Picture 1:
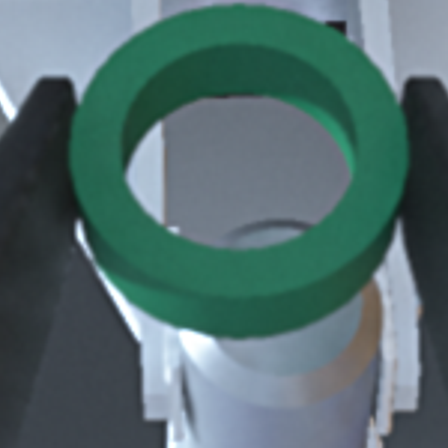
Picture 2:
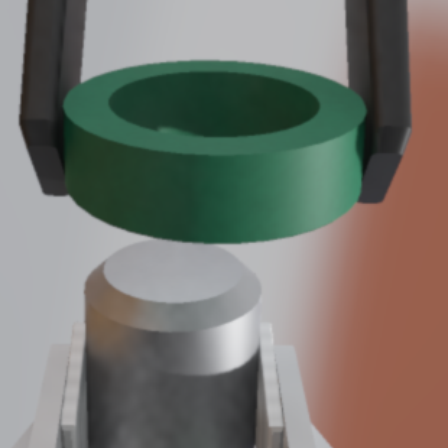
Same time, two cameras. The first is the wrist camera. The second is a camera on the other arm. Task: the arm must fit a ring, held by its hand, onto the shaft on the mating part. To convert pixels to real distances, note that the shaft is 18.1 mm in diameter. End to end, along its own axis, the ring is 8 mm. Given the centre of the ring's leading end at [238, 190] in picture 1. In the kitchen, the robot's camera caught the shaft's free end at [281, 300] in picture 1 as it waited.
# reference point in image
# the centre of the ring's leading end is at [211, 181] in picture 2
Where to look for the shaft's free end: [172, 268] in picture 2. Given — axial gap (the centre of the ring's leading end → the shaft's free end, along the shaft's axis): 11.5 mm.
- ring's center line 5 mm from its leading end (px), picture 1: [238, 160]
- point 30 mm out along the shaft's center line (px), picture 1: [288, 120]
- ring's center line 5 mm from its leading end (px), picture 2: [213, 131]
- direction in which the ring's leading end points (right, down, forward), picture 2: [0.00, 0.94, 0.34]
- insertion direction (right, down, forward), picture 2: [0.00, 0.94, 0.34]
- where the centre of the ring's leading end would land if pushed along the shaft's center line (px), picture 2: [209, 290]
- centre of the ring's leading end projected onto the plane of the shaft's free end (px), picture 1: [238, 254]
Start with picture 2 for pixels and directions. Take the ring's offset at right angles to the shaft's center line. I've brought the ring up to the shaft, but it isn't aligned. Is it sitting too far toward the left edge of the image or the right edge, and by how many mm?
The right edge, 4 mm
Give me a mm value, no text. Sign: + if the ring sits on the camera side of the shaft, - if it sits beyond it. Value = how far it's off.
4
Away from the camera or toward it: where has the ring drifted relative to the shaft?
Toward it
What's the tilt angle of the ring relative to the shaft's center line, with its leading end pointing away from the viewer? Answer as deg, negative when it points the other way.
0
